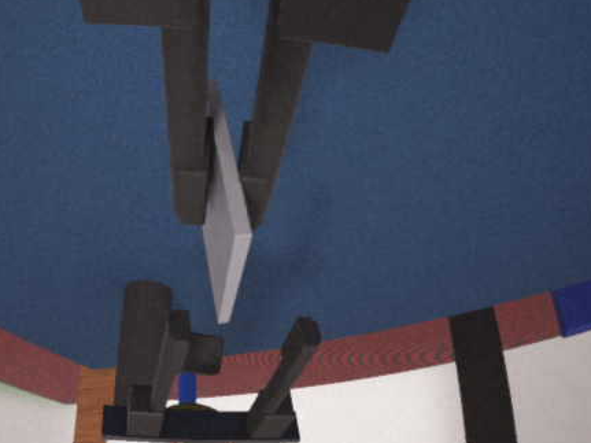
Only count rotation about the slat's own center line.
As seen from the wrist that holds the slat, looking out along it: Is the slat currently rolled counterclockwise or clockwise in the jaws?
counterclockwise
